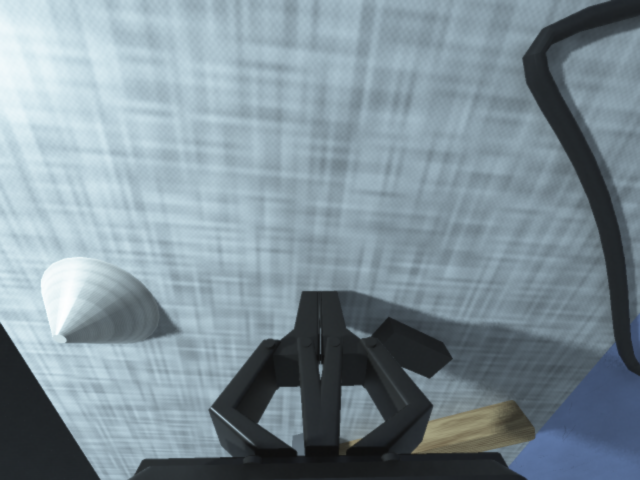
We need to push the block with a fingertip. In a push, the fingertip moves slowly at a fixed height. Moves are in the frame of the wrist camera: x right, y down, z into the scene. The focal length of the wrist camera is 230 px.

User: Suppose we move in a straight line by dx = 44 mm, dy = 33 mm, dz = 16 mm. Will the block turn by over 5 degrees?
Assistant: Yes

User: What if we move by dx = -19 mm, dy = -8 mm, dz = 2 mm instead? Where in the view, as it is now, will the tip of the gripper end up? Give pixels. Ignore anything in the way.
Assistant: (288, 290)

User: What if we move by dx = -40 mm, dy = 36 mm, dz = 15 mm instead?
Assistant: (258, 353)
